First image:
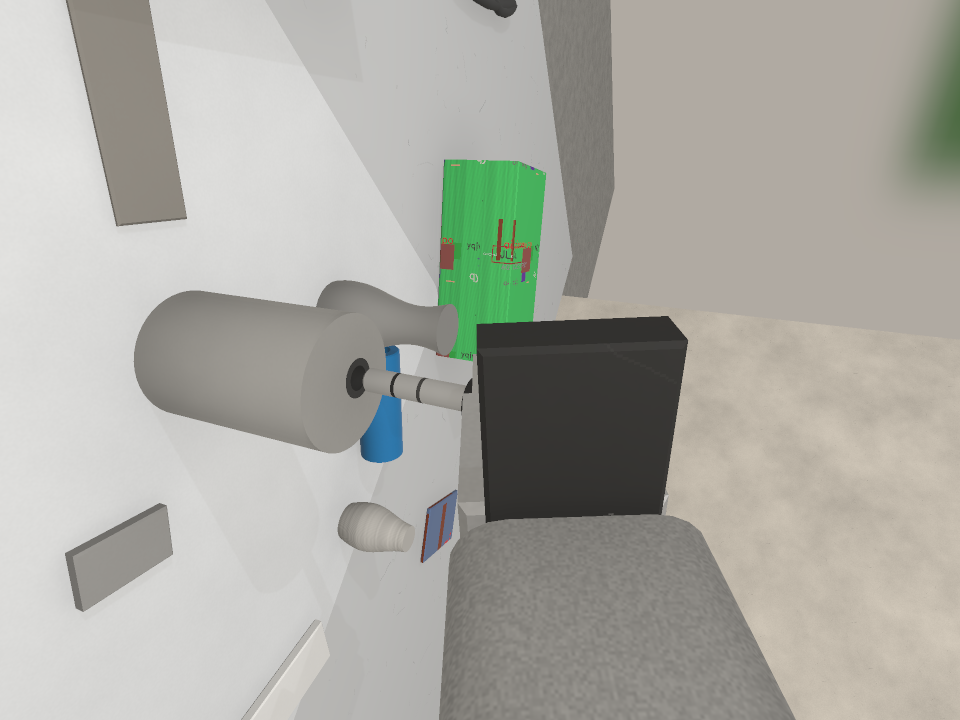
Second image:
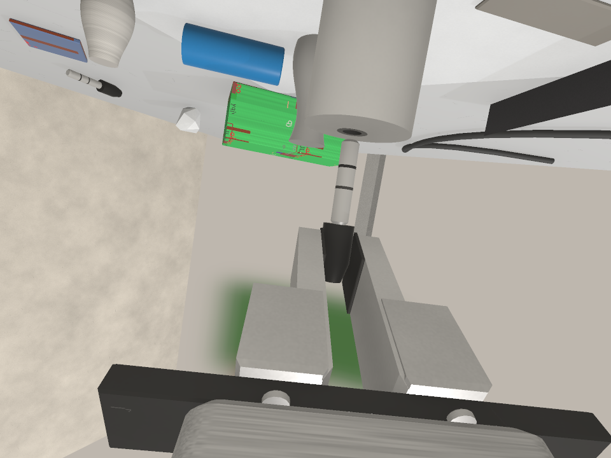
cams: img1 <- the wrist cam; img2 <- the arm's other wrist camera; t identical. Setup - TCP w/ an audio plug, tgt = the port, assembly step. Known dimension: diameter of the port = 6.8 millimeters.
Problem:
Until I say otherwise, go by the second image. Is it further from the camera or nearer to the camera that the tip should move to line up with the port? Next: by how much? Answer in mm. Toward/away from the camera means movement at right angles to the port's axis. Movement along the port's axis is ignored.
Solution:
0.2 mm nearer

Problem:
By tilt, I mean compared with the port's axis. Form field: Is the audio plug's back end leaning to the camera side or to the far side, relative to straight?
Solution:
The back end leans 2.2° to the camera side.

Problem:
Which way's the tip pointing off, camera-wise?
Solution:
Away from the camera.

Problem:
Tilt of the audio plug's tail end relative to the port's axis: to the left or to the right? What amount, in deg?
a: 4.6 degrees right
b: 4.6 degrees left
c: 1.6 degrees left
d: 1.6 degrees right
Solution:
d

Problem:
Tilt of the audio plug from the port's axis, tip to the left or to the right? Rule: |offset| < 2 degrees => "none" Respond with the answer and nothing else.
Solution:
none
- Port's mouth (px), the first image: (358, 378)
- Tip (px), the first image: (367, 379)
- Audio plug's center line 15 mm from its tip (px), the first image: (417, 389)
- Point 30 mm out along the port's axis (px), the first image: (462, 398)
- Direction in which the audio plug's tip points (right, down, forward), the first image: [-0.91, -0.15, 0.38]
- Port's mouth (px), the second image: (352, 132)
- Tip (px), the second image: (351, 140)
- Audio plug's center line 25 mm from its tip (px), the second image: (340, 210)
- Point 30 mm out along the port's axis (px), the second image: (337, 216)
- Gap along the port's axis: 2.9 mm
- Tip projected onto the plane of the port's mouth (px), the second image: (352, 132)
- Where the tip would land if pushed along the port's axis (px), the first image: (358, 377)

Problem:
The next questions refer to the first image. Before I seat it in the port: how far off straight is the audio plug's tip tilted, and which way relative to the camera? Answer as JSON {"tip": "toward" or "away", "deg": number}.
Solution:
{"tip": "away", "deg": 2.6}

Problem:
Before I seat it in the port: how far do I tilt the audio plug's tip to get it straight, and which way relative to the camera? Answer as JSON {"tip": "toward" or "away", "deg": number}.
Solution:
{"tip": "toward", "deg": 2.6}
